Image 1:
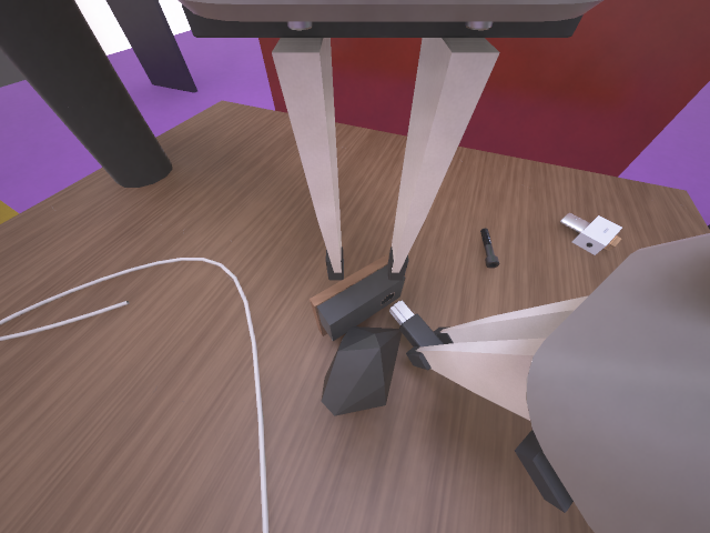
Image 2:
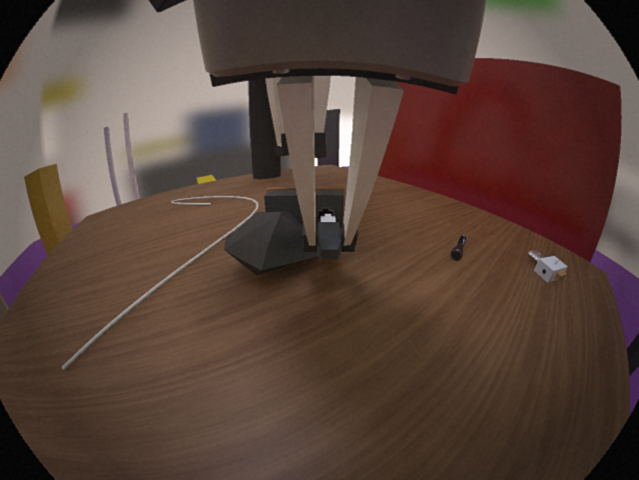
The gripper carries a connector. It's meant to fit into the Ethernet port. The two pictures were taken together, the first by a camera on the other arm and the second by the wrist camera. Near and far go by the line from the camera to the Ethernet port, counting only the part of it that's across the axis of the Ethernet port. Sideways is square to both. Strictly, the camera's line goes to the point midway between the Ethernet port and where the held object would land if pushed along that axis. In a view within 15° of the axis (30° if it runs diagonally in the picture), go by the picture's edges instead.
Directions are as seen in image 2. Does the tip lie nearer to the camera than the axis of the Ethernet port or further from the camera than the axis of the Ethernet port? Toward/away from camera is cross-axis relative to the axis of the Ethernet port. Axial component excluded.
Further
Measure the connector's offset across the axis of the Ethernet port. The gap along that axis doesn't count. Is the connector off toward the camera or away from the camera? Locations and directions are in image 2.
away from the camera
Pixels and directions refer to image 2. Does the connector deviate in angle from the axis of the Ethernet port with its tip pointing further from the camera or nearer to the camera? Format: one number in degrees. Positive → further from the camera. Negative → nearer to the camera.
-4
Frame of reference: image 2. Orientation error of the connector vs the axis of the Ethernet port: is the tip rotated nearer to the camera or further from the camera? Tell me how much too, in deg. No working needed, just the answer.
Nearer, 4 degrees
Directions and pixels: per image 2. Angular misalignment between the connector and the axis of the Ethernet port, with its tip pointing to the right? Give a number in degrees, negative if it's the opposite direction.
1
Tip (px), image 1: [395, 305]
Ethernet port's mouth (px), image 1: [387, 298]
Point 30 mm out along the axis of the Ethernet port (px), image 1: [413, 328]
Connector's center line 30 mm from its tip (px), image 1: [421, 337]
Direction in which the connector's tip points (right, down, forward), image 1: [-0.56, -0.70, 0.44]
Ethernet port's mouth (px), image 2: [325, 214]
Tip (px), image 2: [327, 219]
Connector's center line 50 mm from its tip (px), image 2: [329, 254]
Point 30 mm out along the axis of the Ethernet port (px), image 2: [326, 229]
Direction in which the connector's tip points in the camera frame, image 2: [0.01, -0.51, 0.86]
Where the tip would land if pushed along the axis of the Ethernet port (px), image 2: [327, 216]
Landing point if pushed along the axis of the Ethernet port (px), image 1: [389, 298]
